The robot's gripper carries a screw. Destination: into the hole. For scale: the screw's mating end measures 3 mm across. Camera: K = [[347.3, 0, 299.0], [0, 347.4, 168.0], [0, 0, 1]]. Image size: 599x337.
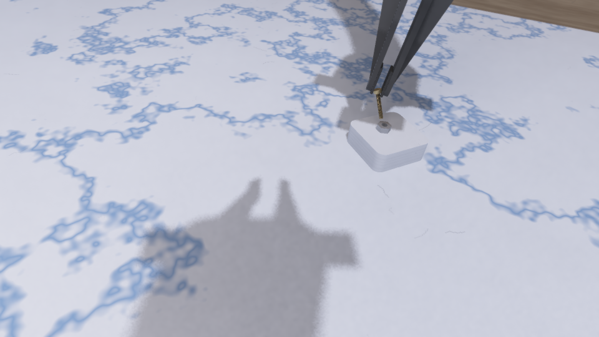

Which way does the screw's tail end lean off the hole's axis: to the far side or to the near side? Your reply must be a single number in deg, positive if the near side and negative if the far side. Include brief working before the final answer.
Bottom at (381, 118)
20 mm back along its center line: (377, 91)
If it were straight, that would be at (387, 93)
The difference has a component of 1.6 px to the far side
At about 0.7 px/mm, that's 1.6 / 0.7 = 2.3 mm
Its tail end leans asin(2.3 / 20) = 7° that way, so its bottom points to the near side
So: -7
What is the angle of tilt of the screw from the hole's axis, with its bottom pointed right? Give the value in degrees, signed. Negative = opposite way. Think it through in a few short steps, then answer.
Bottom at (381, 118)
20 mm back along its center line: (377, 91)
If it were straight, that would be at (387, 93)
The difference has a component of 10.4 px left
At about 1.47 px/mm, that's 10.4 / 1.47 = 7.1 mm
Its tail end leans asin(7.1 / 20) = 21° that way, so its bottom points right
So: 21
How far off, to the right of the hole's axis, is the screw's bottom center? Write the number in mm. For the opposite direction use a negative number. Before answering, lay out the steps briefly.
Bottom at (381, 118), hole at (384, 124)
Gap along the axis ≈ 3.3 mm
Pushed straight in, it lands at (380, 122)
Its miss has a component of 4.9 px left
Scale that way ≈ 1.4 px/mm
Offset = 4.9 / 1.4 = 3.5 mm
So: -3.5
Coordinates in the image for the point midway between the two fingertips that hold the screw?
(376, 92)
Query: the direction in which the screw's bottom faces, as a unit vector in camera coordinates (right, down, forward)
[0.24, 0.85, 0.47]
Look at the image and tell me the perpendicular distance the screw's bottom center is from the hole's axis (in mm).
4.2 mm
